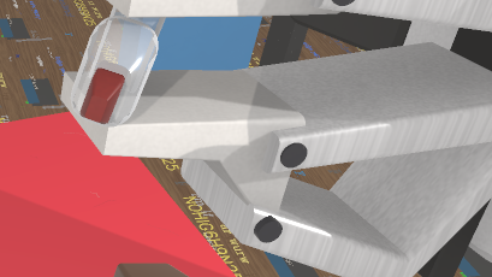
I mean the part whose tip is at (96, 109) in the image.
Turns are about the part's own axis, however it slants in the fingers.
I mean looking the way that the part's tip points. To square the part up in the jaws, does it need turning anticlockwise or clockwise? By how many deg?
Clockwise, 10°

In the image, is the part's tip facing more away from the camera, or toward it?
Toward

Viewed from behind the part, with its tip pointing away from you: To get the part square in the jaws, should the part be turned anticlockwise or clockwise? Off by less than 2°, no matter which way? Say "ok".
Clockwise

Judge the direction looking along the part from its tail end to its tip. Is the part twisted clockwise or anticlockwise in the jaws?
Anticlockwise

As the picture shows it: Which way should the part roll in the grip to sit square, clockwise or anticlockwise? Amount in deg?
Anticlockwise, 10°
